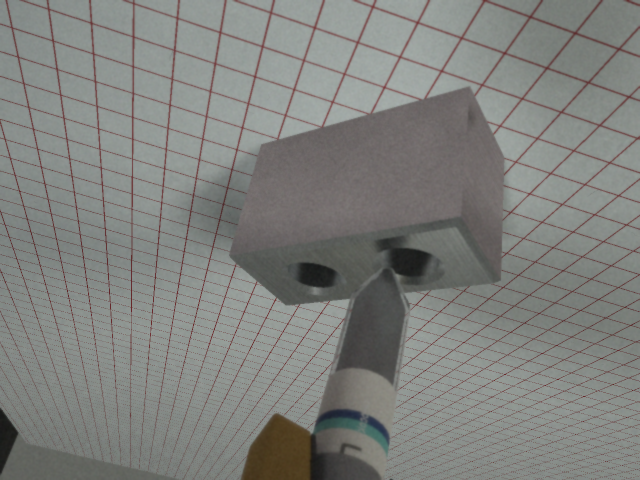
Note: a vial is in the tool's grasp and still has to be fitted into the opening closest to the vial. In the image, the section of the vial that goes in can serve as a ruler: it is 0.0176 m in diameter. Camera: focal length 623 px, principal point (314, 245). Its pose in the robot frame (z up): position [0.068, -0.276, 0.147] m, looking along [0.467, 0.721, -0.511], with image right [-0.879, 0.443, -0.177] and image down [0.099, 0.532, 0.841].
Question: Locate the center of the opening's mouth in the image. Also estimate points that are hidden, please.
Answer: (408, 267)
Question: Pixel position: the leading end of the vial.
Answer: (387, 271)
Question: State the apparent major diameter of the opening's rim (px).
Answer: 60 px
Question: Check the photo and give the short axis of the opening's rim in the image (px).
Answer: 30 px
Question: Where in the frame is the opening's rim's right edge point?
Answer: (438, 271)
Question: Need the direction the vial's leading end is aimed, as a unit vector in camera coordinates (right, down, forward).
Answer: [0.23, -0.60, 0.77]
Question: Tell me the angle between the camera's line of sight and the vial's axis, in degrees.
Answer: 41 degrees
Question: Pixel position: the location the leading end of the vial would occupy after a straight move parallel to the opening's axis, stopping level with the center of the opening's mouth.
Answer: (387, 266)
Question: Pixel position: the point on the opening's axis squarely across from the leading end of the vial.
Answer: (407, 272)
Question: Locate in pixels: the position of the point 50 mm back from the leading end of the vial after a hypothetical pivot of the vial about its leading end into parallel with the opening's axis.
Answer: (365, 434)
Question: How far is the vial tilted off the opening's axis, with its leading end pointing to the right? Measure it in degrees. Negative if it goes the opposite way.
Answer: 3
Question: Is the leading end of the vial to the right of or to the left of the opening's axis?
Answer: left
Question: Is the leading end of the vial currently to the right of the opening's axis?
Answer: no
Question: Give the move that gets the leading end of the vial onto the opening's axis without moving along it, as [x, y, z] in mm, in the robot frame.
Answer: [-6.0, 1.5, 0.0]
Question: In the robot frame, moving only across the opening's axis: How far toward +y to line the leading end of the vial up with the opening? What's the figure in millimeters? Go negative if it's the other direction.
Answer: 2
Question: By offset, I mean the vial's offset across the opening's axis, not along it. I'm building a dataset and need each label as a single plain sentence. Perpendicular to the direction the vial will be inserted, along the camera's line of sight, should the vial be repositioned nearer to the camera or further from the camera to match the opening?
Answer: It should be repositioned nearer to the camera.
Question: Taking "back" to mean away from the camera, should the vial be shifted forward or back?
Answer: forward
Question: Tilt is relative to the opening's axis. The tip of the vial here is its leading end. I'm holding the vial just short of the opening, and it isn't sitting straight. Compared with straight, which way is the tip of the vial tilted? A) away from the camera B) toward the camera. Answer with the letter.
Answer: A
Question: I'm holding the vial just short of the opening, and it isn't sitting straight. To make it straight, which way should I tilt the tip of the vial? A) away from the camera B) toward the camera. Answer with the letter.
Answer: B
